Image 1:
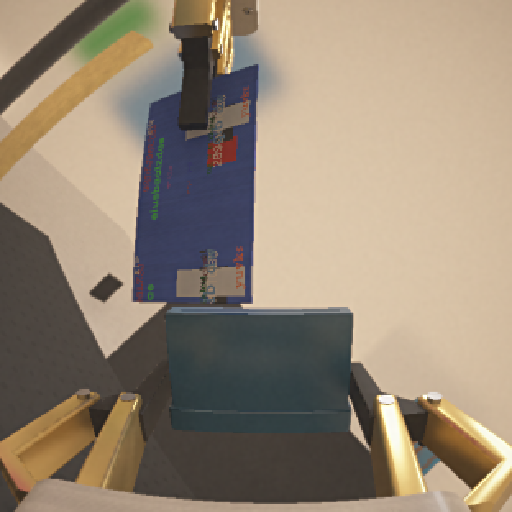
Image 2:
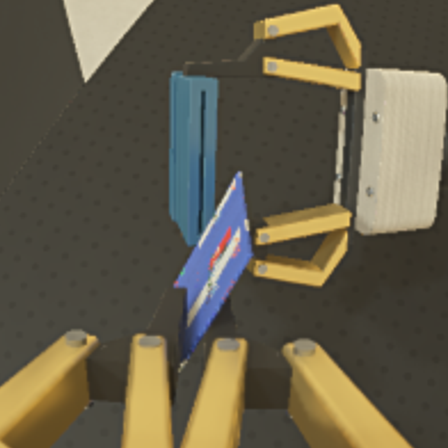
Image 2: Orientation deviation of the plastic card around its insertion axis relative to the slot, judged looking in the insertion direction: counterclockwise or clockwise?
clockwise
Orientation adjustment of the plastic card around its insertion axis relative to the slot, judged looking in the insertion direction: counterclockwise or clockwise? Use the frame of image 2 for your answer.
counterclockwise
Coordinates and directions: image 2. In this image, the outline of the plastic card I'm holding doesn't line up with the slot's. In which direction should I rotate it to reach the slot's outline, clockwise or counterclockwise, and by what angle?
Counterclockwise, 27°.
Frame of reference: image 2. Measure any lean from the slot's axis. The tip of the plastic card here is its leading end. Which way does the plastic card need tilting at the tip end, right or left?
Left
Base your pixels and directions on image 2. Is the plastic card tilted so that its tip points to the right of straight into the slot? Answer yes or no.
yes
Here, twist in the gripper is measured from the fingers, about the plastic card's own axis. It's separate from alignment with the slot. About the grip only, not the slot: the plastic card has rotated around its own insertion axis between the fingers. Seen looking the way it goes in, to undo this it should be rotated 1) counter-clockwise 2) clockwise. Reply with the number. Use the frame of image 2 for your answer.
1
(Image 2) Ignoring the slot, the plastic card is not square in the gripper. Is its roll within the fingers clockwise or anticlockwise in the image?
Clockwise
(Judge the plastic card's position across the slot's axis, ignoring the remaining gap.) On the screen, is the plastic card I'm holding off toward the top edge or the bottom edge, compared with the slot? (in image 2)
bottom
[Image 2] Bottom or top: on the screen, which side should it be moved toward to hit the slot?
top
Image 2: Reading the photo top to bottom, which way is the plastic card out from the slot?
Toward the bottom
